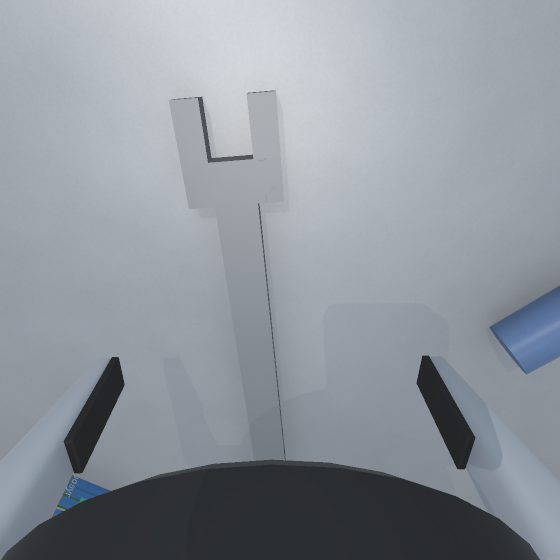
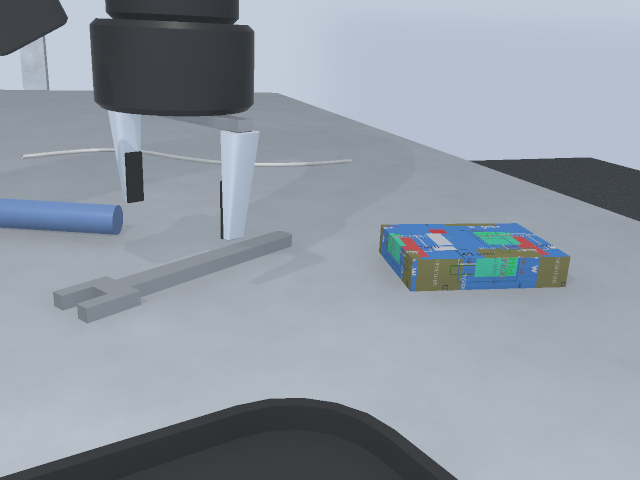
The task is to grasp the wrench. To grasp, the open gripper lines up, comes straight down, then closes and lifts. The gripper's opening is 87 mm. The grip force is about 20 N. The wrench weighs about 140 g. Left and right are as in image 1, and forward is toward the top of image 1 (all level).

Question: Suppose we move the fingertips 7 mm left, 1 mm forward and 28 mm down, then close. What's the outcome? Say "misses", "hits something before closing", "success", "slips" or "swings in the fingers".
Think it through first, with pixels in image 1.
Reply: Open fingertips: (128, 317) and (374, 316)
Their height above the table: 5 mm
Way in: clear.
The fingers overlap it by 3 mm from their tips.
Width at the pads: 13 mm
Once gripped, the pads press on it head-on.
Weight: about 140 g
Center of mass: (251, 314), 1 mm horizontally from the middle of where it's gripped
The pads can hold that.
Answer: success
